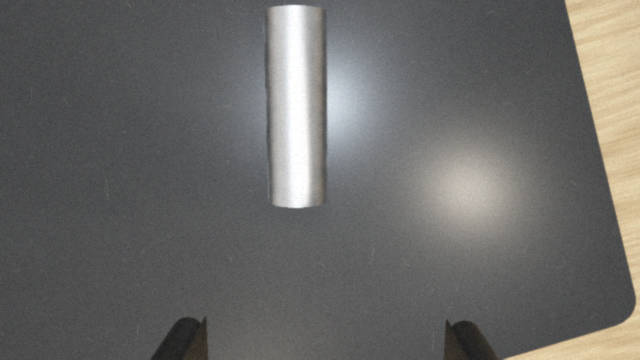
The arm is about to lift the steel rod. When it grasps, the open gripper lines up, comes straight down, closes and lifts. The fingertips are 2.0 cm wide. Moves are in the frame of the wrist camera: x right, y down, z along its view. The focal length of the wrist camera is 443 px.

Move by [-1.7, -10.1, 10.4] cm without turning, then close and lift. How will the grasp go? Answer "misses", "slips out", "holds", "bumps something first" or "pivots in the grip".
holds
